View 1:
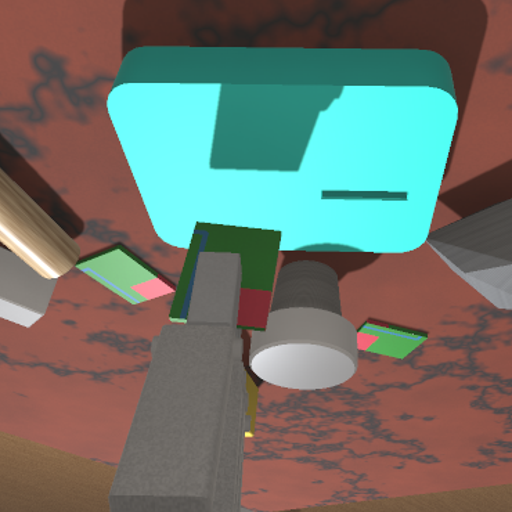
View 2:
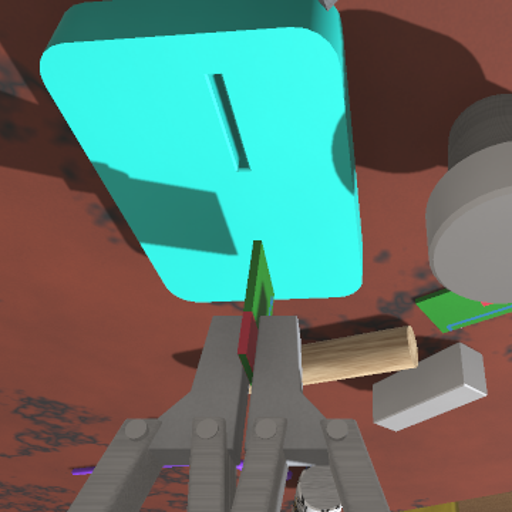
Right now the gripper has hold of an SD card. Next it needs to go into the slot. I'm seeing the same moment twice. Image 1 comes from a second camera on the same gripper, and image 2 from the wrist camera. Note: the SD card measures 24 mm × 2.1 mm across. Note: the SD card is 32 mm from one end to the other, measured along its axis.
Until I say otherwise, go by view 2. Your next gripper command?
Swing the SD card's back end 3.3° to the near side, pivoting on its leading end. Roll it 4.2° counterclockwise, as seen from its back end. Move the SD card 14 mm left and 33 mm to the near side. Then slide it straight in.
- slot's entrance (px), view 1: (364, 195)
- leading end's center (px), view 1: (239, 228)
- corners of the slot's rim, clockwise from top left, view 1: (322, 191), (407, 192), (406, 199), (322, 198)
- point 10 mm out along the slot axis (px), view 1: (365, 221)
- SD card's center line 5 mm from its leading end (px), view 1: (236, 241)
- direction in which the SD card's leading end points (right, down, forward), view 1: [0.08, -0.81, 0.58]
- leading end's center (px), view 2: (264, 268)
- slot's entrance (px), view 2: (229, 126)
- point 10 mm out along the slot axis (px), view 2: (223, 156)
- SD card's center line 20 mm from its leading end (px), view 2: (256, 333)
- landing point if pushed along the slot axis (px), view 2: (268, 234)
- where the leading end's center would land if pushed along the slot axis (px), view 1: (243, 196)
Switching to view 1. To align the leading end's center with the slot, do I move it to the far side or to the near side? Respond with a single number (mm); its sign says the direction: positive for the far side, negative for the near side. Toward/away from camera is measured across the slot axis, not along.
-4
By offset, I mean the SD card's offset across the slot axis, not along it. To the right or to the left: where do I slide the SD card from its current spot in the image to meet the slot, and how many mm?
To the right, 35 mm
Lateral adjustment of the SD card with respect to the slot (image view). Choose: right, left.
Right
